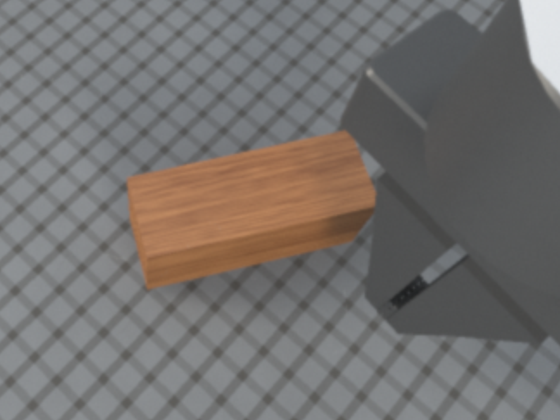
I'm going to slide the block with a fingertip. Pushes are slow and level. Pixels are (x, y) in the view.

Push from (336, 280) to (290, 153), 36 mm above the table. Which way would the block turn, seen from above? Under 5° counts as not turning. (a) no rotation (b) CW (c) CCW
c
